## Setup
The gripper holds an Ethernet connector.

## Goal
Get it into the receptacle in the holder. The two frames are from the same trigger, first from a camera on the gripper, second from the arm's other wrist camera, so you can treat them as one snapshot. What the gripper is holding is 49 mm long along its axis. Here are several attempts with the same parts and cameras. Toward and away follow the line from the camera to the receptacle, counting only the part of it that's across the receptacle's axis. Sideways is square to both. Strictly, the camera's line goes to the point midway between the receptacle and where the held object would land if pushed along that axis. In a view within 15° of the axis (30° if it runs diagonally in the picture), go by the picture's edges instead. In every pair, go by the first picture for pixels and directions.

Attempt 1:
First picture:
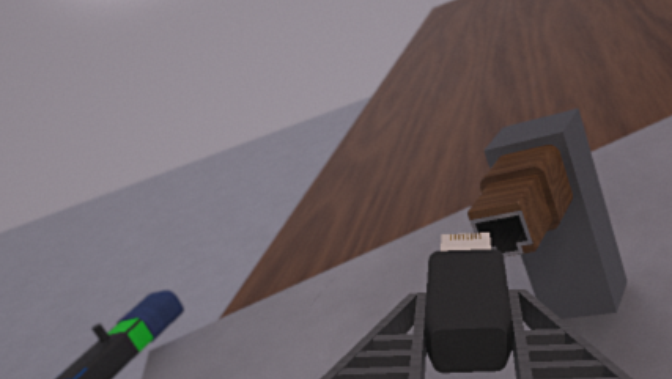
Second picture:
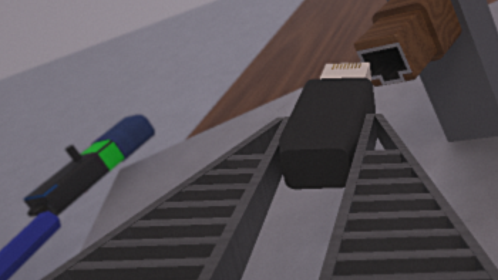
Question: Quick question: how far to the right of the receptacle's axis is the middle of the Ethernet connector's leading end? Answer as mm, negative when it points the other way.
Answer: -5.3
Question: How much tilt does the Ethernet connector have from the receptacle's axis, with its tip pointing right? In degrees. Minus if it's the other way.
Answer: -14
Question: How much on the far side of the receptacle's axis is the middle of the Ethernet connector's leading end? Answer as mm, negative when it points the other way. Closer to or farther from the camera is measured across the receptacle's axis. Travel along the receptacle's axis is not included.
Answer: 3.7
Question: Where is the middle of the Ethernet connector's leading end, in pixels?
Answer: [465, 245]
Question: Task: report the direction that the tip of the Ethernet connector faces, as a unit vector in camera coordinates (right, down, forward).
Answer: [-0.01, -0.51, 0.86]

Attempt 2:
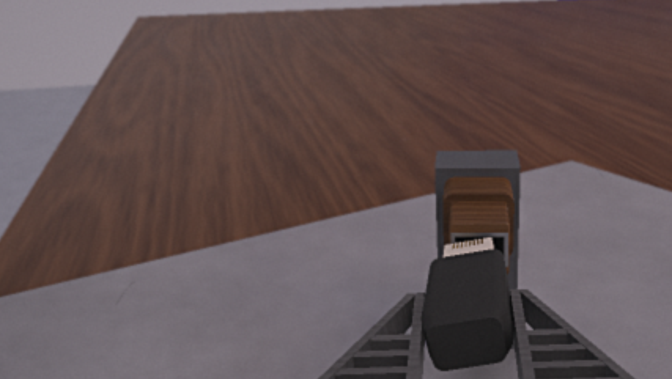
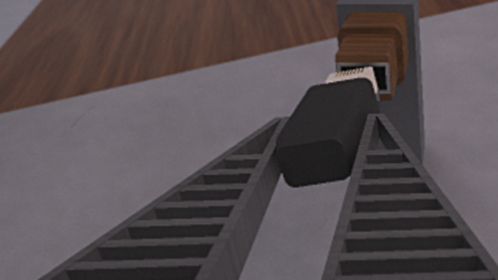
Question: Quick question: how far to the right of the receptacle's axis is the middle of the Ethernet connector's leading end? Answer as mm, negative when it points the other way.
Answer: -2.3
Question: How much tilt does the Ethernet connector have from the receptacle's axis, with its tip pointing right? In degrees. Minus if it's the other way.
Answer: 1
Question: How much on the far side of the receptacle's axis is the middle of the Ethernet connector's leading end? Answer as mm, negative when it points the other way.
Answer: -0.2
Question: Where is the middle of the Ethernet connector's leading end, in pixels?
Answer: [470, 253]
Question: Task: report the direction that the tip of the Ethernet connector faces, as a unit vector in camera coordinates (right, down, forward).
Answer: [0.02, -0.45, 0.89]

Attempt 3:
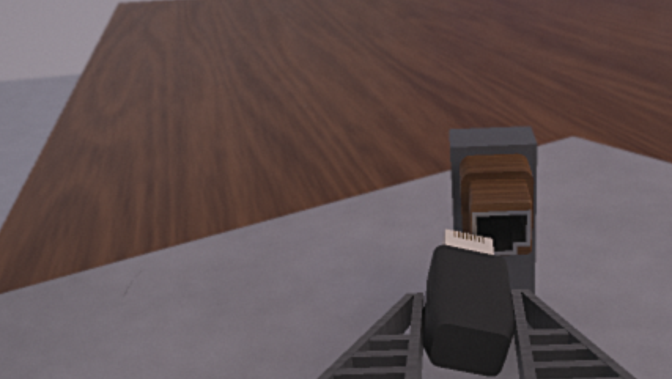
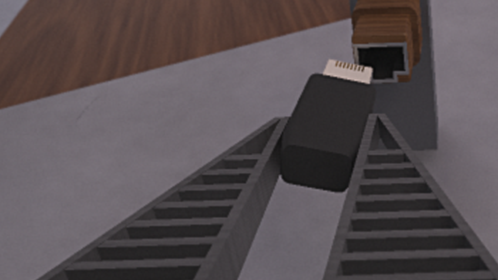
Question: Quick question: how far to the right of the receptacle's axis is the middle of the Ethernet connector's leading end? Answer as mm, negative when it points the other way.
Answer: -9.2
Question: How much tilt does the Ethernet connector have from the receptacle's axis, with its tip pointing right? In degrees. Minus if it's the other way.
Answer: 1
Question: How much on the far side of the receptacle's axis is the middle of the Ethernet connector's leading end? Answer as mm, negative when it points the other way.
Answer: 2.6
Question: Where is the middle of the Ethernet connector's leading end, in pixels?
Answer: [465, 245]
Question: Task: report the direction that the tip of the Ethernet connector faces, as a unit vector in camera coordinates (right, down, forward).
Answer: [-0.01, -0.51, 0.86]

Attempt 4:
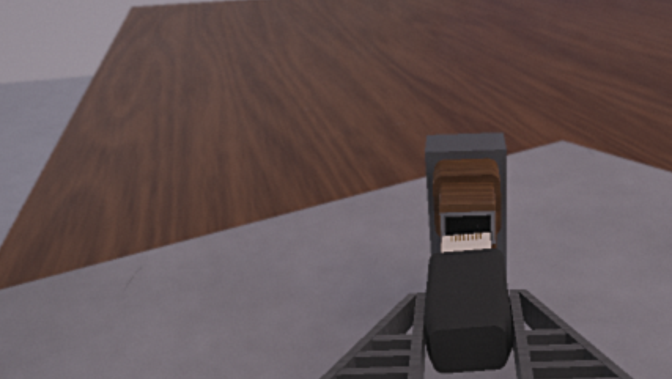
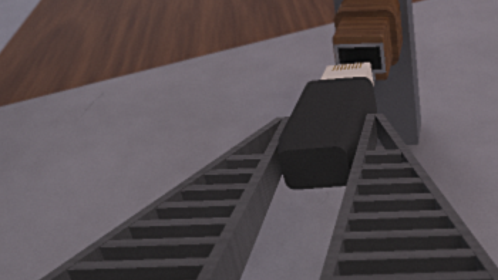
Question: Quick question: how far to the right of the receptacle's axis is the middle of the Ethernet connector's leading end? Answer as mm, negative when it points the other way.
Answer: -0.4
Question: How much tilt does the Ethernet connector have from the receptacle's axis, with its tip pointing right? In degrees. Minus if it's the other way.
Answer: 0
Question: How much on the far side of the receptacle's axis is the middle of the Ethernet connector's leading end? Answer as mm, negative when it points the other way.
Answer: -1.4
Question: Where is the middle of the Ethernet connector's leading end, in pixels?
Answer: [467, 246]
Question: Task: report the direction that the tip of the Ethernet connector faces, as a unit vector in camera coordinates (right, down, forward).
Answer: [0.00, -0.50, 0.87]
